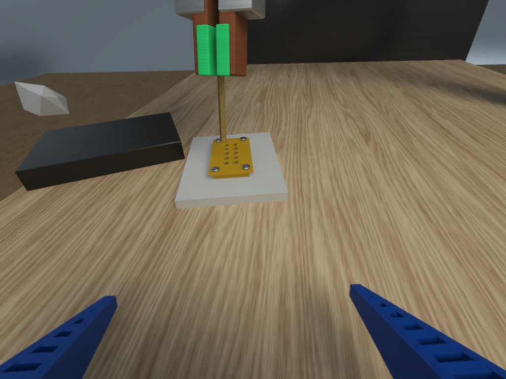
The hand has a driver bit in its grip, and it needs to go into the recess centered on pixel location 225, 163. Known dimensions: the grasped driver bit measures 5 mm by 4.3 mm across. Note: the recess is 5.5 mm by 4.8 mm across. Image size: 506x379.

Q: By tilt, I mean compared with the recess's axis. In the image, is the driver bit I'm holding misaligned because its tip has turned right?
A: No
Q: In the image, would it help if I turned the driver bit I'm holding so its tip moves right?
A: Yes
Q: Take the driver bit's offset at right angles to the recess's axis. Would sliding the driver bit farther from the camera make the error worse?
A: No
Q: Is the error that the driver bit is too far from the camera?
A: No
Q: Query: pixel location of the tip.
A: [223, 142]
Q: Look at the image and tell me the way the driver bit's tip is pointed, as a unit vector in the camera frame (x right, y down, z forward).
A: [-0.02, 0.86, 0.51]
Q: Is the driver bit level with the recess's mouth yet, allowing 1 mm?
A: no
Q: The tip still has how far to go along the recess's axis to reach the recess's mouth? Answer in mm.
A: 20 mm
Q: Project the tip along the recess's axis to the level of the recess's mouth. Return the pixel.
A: [225, 164]
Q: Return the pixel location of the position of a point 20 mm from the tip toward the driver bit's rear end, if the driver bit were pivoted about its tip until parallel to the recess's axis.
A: [220, 117]
